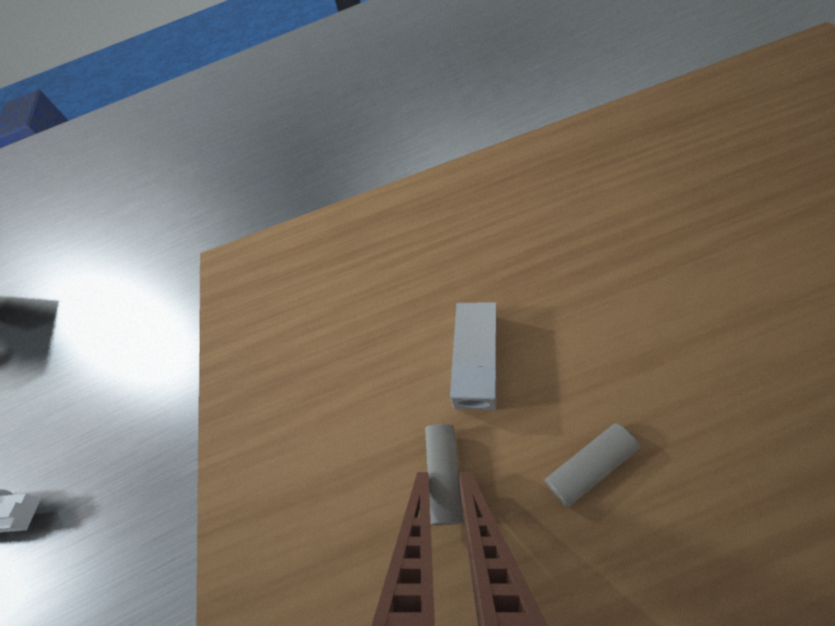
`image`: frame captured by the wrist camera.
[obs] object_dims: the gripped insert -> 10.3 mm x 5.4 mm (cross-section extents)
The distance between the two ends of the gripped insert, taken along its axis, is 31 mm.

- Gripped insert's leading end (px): (439, 426)
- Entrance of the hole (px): (473, 404)
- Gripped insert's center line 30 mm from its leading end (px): (446, 519)
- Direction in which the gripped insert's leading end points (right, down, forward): [-0.04, -0.82, 0.58]
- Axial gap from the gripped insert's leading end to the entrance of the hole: 9 mm
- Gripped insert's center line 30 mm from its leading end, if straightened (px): (432, 519)
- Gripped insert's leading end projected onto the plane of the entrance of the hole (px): (441, 403)
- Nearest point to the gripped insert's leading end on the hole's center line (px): (472, 428)

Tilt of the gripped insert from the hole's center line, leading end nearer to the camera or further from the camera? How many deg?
Further, 1 degree

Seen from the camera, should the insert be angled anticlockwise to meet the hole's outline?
Yes

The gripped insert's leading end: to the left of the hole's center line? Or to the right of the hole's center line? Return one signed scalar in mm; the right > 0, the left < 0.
-12

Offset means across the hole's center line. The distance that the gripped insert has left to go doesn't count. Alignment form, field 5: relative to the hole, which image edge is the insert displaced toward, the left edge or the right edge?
Left edge

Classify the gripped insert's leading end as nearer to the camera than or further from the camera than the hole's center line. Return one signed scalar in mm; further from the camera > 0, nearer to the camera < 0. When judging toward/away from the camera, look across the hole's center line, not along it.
+2

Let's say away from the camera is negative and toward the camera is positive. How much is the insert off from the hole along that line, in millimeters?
-2 mm
